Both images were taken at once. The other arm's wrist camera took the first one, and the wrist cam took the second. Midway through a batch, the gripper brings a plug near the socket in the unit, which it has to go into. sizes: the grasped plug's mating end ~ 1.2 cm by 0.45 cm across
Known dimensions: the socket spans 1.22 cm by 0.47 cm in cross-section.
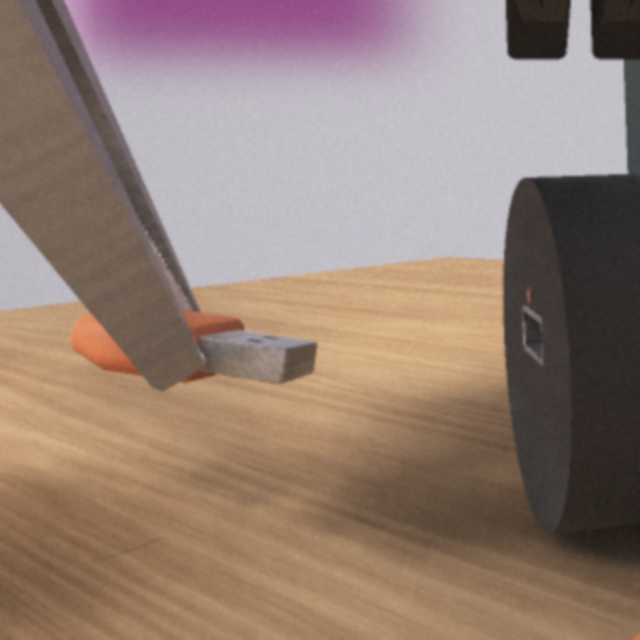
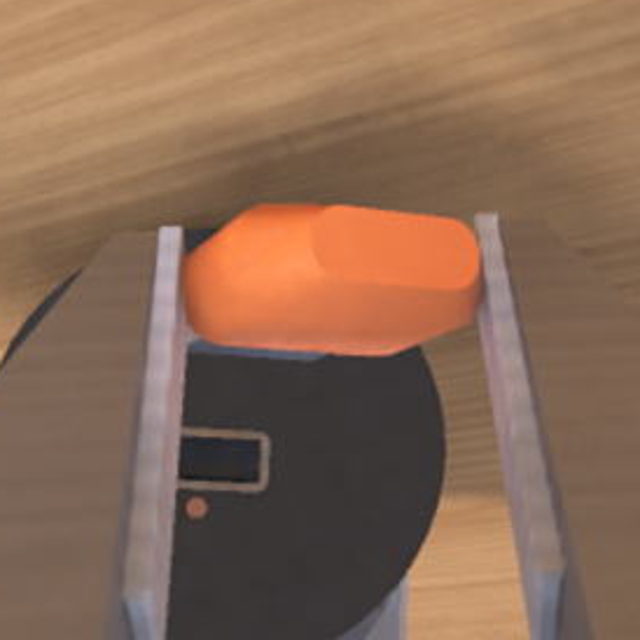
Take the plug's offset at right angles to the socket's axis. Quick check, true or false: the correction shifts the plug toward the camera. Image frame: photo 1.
True
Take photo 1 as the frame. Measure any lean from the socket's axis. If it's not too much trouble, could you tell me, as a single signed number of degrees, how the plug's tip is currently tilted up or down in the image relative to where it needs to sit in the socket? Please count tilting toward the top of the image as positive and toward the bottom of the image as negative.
-11.7°
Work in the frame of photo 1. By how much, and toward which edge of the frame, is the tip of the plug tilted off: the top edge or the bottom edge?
11.7° toward the bottom edge
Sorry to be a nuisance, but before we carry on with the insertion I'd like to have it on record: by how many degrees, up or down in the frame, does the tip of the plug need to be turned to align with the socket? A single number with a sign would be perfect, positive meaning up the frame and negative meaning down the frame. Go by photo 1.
+11.7°
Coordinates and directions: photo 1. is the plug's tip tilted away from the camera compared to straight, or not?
no
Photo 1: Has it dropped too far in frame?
Yes
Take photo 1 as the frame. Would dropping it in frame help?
No
